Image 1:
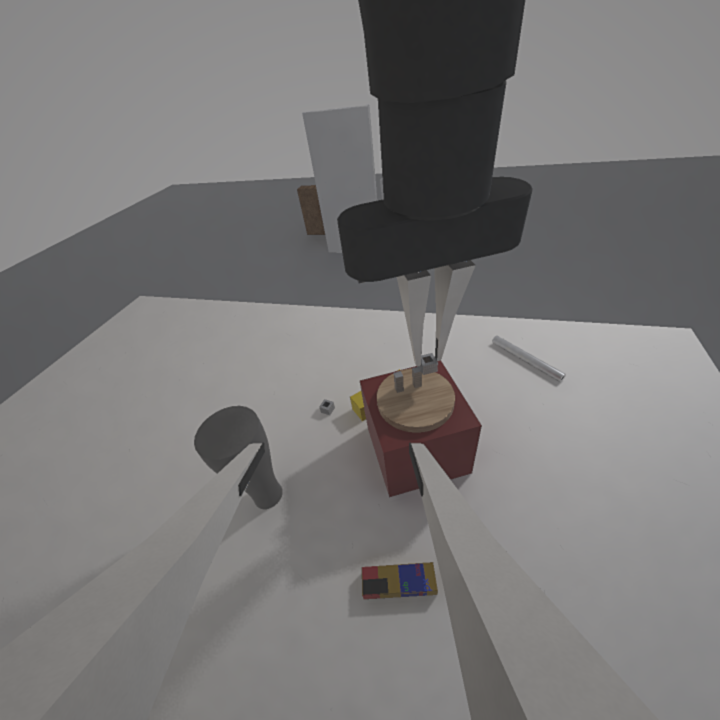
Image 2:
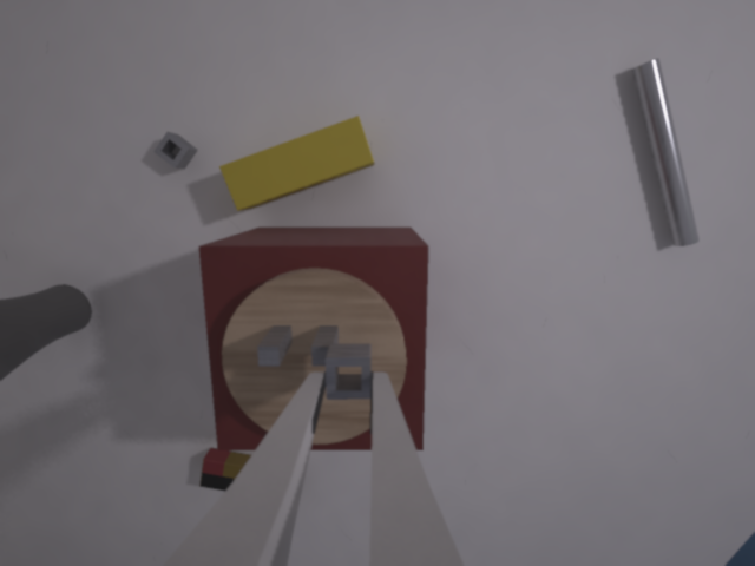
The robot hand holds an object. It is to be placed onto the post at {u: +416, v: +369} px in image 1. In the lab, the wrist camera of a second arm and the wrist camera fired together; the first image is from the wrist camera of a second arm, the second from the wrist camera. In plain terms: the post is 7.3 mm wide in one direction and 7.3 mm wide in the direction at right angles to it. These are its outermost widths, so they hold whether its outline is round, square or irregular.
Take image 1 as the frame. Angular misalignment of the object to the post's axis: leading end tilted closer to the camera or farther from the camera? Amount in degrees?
0 deg
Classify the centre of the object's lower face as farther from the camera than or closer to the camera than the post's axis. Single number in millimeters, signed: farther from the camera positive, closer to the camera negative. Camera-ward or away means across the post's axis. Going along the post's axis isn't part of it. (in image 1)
1
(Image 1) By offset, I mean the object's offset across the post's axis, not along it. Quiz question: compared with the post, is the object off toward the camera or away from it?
Away from it
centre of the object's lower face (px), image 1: (427, 368)
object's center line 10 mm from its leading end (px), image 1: (427, 361)
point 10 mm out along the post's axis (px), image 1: (416, 362)
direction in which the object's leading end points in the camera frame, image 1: [0.11, 0.73, 0.67]
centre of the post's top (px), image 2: (322, 356)
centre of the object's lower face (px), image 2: (350, 362)
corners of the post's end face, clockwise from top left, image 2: (311, 346), (332, 346), (332, 366), (312, 366)
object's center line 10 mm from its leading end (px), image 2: (348, 375)
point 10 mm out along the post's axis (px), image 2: (318, 368)
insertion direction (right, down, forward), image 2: [0.00, -0.21, 0.98]
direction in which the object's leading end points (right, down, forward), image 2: [-0.01, -0.21, 0.98]
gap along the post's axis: 0 mm
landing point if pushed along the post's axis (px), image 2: (350, 362)
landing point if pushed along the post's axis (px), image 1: (427, 368)
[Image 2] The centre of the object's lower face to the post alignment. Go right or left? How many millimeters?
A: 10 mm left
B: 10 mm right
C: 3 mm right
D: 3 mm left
A
